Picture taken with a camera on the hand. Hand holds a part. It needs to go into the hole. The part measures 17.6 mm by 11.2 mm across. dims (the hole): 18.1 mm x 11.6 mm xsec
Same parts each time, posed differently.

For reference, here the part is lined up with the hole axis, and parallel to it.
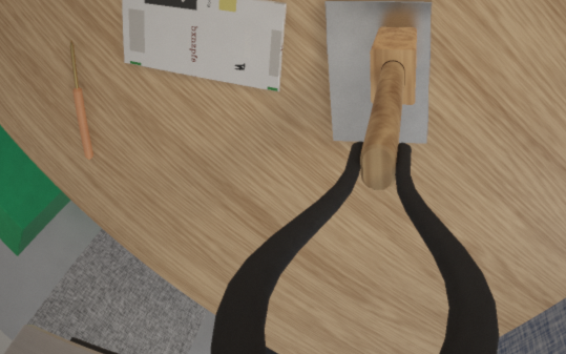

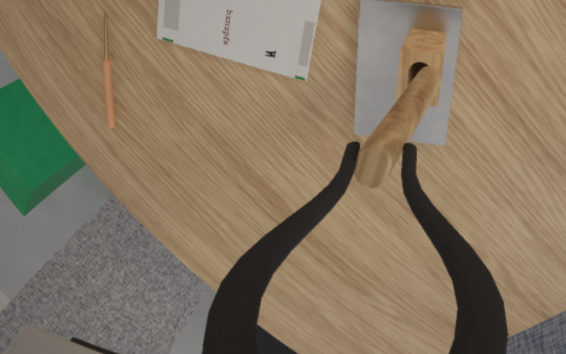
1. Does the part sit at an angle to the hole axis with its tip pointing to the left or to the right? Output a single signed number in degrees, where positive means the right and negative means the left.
9
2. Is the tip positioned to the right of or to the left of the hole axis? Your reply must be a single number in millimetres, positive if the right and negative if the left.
4.5

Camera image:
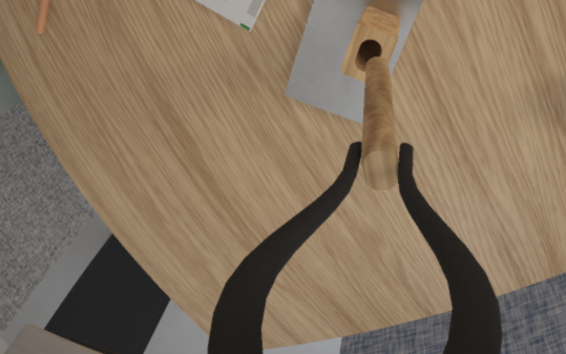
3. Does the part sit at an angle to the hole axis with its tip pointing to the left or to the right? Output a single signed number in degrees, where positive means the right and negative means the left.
-5
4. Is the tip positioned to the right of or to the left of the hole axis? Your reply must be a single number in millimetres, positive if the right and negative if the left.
6.9
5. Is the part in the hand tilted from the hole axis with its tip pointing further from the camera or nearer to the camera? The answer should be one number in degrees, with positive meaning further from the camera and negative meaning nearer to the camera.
-1

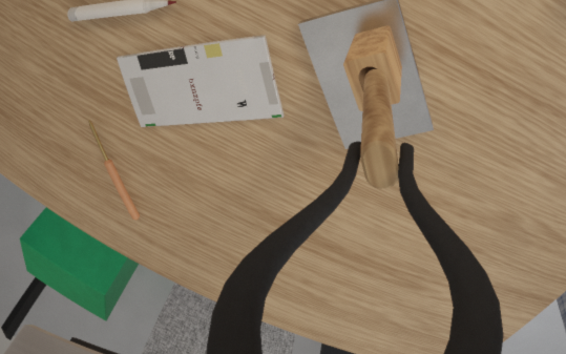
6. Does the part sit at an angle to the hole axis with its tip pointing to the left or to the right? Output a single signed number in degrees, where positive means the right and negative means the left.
-4
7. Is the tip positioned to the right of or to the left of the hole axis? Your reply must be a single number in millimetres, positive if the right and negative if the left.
2.8
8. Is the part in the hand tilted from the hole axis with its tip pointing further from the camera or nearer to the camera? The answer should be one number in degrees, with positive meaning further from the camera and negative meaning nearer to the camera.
8

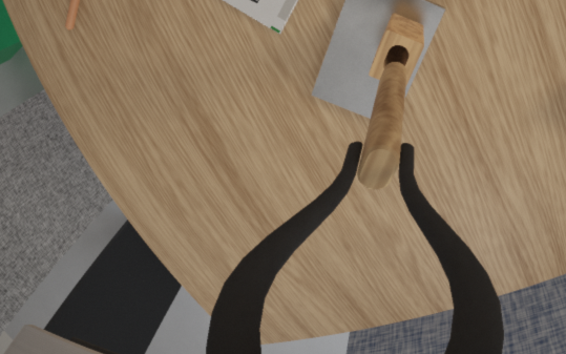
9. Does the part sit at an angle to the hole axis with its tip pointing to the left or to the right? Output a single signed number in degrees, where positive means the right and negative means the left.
0
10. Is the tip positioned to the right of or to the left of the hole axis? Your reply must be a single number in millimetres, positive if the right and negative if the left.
0.1
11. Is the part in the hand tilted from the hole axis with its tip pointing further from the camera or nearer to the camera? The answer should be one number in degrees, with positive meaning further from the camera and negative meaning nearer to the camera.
0

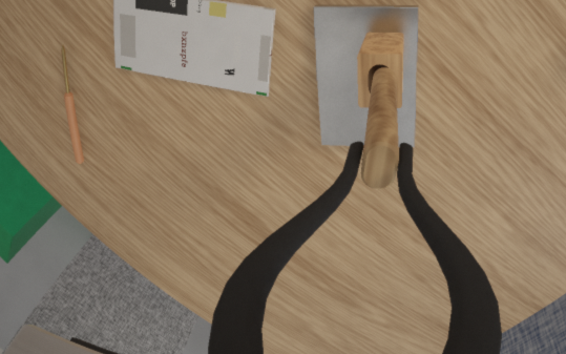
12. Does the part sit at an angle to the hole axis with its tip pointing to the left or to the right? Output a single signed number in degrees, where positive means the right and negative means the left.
-2
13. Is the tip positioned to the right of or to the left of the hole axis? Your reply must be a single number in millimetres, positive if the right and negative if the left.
1.9
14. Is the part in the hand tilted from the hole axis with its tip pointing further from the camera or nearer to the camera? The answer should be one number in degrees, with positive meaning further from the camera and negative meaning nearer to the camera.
2
